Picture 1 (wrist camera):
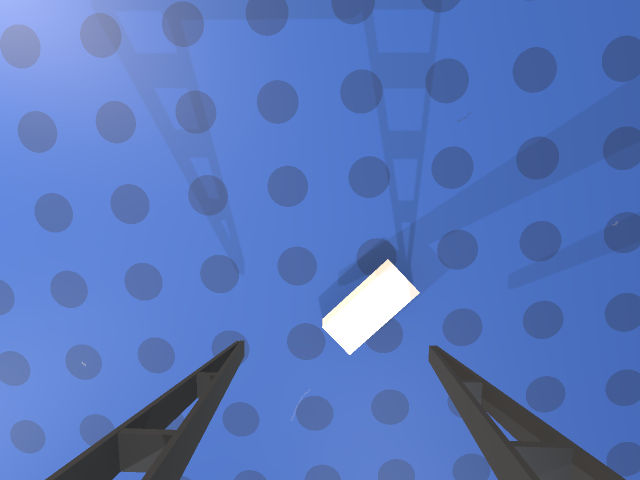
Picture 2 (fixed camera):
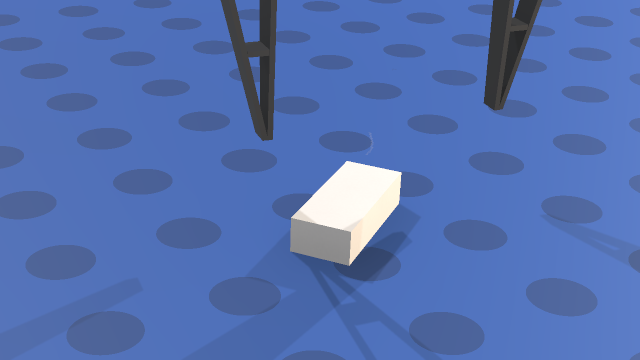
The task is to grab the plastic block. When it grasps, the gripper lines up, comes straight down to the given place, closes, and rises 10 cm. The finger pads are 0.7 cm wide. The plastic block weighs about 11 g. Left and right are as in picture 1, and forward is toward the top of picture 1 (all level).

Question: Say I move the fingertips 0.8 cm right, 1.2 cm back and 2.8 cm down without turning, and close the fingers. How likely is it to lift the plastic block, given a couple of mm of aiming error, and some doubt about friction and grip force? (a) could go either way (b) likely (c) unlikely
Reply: c
